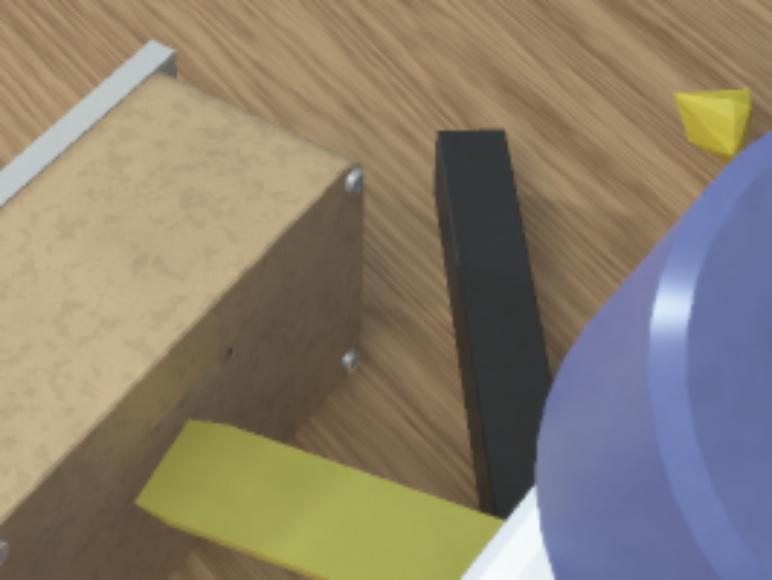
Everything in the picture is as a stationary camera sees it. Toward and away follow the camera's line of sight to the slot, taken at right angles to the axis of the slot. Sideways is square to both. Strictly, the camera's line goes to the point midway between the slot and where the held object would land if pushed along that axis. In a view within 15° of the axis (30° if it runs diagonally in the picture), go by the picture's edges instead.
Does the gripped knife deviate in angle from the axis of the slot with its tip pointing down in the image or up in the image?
down
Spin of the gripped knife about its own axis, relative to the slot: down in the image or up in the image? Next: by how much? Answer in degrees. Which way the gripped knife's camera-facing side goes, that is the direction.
2° up
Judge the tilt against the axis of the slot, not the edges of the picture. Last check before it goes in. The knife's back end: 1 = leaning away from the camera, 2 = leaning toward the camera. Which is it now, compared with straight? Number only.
1
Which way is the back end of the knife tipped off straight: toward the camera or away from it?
The back end is tipped away from the camera.
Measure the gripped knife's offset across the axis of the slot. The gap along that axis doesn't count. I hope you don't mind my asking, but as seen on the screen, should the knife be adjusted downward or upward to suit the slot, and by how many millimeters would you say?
Upward, 13.9 mm
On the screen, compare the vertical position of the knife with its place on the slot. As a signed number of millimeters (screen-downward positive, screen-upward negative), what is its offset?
+13.9 mm
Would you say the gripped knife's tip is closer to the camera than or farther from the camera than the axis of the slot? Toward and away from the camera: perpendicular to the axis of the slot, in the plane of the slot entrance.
closer
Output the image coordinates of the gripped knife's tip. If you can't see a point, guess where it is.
(162, 460)
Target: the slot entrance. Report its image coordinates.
(192, 393)
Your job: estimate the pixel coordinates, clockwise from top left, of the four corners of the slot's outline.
(232, 345), (232, 355), (150, 442), (150, 432)
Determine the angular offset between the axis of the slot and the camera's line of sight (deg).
66
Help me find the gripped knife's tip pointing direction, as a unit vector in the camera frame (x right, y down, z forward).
[-0.91, -0.23, 0.36]
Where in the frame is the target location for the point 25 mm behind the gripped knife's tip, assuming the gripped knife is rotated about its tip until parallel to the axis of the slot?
(270, 521)
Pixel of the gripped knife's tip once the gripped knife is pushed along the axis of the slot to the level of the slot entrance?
(144, 450)
